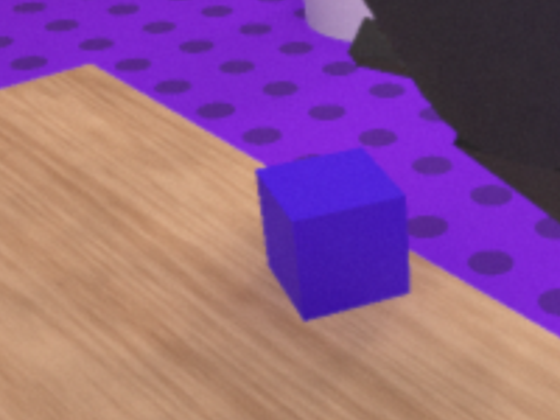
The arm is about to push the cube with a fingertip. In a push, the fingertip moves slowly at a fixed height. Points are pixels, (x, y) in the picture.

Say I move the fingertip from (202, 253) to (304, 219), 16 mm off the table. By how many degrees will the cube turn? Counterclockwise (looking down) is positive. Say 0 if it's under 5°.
-31
